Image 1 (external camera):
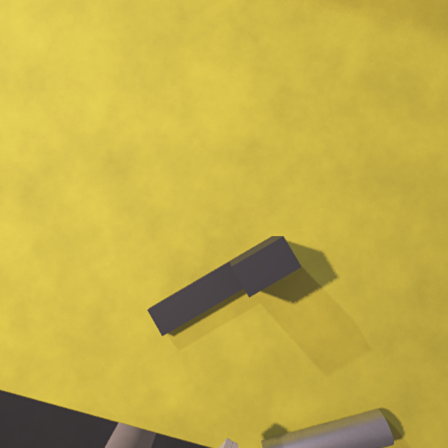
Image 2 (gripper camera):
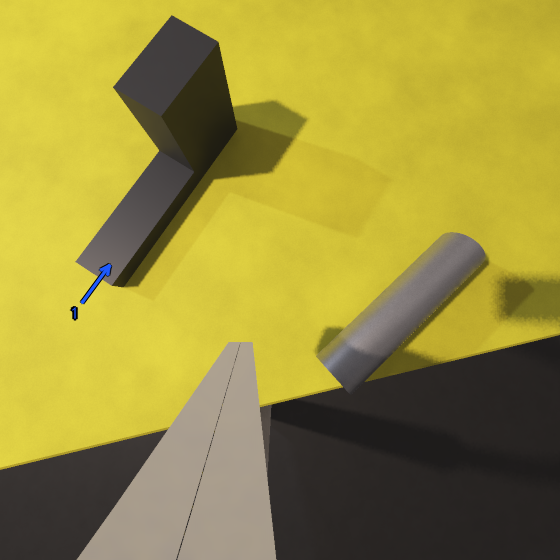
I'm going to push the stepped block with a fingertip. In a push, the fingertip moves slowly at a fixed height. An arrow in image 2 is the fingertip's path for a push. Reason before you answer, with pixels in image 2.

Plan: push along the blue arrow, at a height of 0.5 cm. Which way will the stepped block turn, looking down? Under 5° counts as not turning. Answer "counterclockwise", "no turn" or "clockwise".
Center of mass: (174, 144)
Path: (82, 302) to (109, 265)
The line of the push goes through the center of mass.
That leaves almost no lever to turn it.
Answer: no turn
